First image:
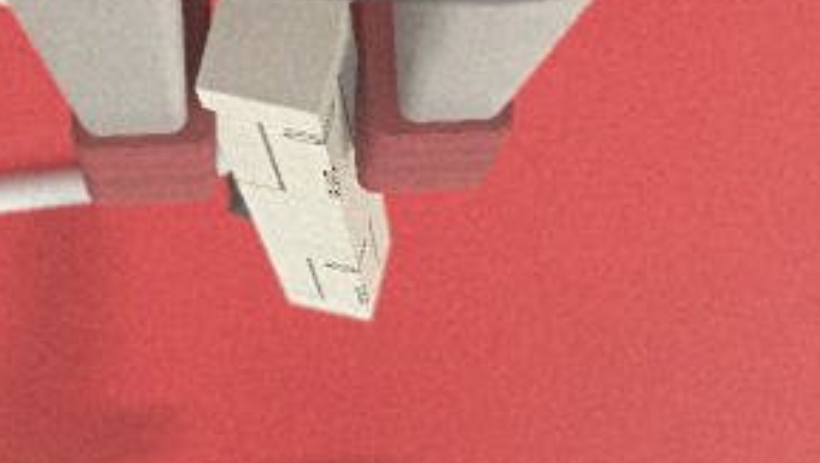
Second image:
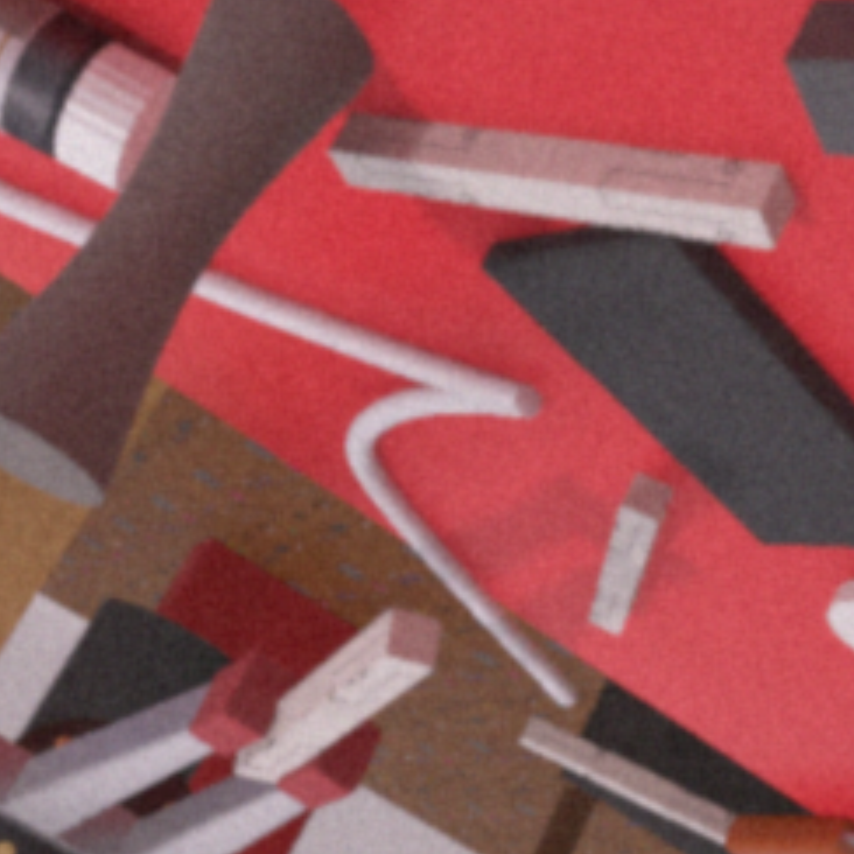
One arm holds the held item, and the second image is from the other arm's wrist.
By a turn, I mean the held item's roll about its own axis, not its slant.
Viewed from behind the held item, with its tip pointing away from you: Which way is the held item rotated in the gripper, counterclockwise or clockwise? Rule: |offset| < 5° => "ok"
Clockwise
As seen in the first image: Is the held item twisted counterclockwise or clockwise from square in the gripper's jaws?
Clockwise
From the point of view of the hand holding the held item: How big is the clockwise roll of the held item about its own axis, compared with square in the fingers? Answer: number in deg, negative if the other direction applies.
17
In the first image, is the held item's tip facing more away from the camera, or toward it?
Away
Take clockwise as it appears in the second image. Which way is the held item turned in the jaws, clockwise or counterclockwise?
Counterclockwise
